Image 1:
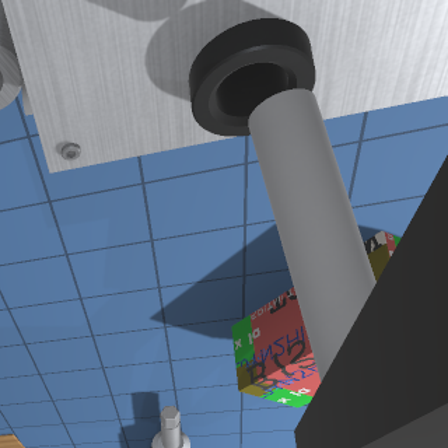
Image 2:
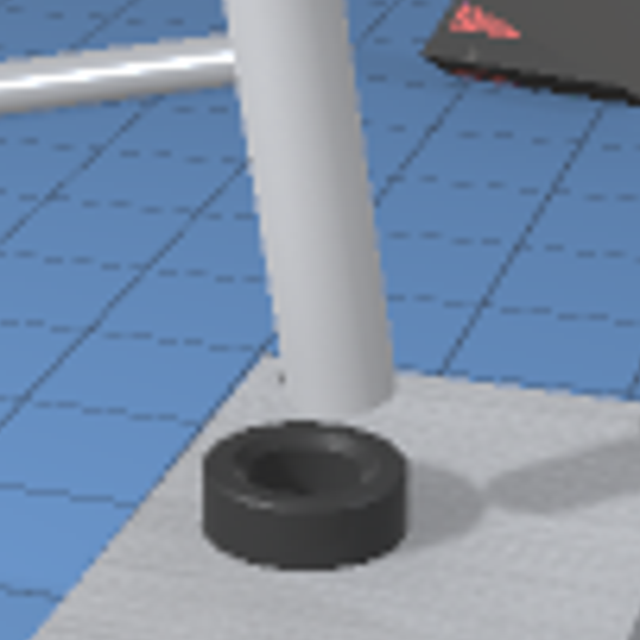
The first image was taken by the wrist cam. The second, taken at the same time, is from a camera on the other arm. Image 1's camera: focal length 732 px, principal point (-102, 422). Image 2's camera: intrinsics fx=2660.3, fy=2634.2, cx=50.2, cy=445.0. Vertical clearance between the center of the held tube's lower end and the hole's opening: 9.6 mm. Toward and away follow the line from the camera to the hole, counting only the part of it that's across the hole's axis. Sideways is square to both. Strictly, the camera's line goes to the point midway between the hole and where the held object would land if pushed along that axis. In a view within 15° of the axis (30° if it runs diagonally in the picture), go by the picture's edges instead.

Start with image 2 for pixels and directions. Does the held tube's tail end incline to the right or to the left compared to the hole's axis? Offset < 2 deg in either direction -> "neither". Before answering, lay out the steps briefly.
Tip at (342, 390)
30 mm back along its center line: (297, 94)
If it were straight, that would be at (348, 81)
The difference has a component of 50.2 px to the left
At about 11.48 px/mm, that's 50.2 / 11.48 = 4.4 mm
Its tail end leans asin(4.4 / 30) = 8° that way, so its tip points to the right
Answer: left
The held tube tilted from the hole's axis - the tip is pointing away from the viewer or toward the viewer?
away
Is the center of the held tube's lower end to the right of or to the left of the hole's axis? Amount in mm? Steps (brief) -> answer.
Tip at (342, 390), hole at (305, 462)
Gap along the axis ≈ 9.6 mm
Pushed straight in, it lands at (340, 482)
Its miss has a component of 35.2 px to the right
Scale that way ≈ 10.59 px/mm
Offset = 35.2 / 10.59 = 3.3 mm
Answer: 3.3 mm right
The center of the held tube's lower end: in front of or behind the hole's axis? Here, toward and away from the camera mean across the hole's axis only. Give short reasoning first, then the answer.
Image 2: tip at (342, 390), hole at (305, 462)
Image 1: tip at (281, 112), hole at (251, 95)
Let g be the gap along the axis, d the offset away from image 2's camera, and s the offset to the right in image 2
s ≈ 3.3 mm
In image 2 it looks 6.7 mm out along the axis: 0.9 g + 0.43 d = 6.7
In image 1 it looks 3.9 mm across the axis (right is positive): -0.99 d - 0.15 s = 3.9
Solving: g = 9.6 mm, d = -4.4 mm
Answer: in front
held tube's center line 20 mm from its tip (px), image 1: (312, 214)
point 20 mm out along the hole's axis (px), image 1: (264, 184)
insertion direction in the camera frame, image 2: [0.03, 0.91, 0.42]
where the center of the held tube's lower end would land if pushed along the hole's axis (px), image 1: (274, 70)
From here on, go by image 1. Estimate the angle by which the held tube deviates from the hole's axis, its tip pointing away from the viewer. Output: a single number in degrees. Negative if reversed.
-8
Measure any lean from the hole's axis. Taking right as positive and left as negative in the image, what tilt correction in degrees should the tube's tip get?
6°
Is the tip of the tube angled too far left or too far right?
Too far left
